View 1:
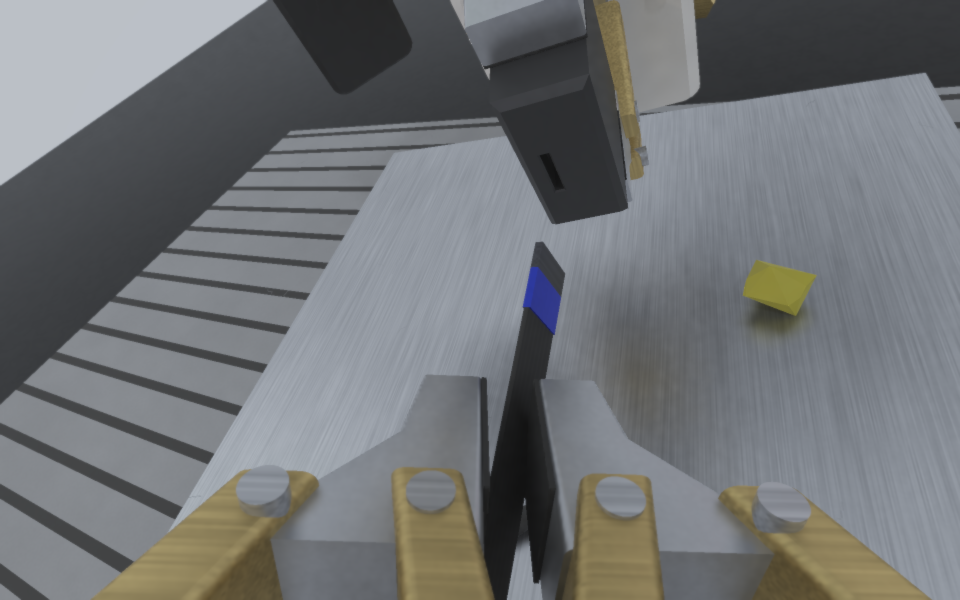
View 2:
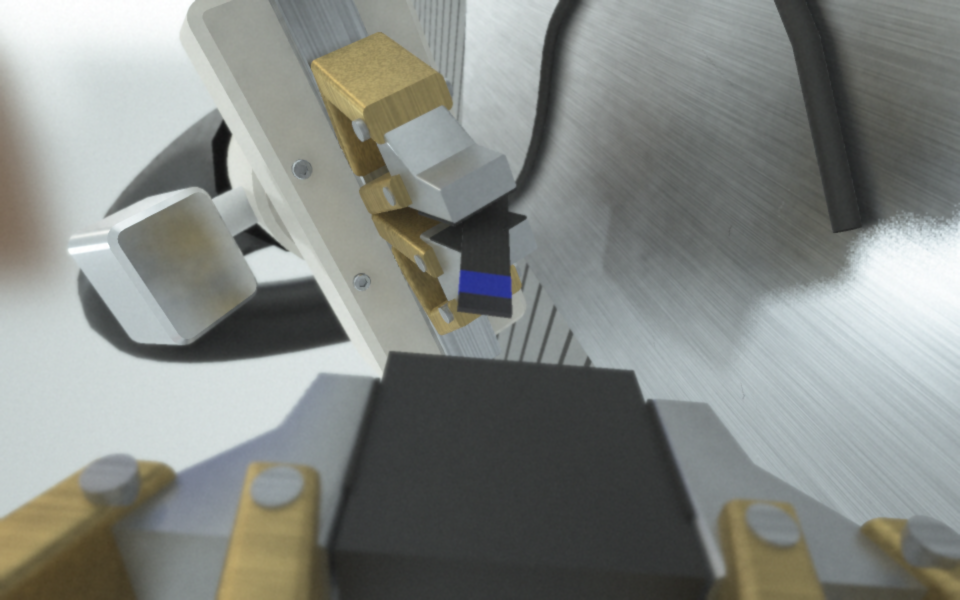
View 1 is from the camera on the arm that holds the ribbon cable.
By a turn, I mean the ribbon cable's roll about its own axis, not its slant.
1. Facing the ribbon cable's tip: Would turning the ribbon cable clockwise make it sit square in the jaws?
no
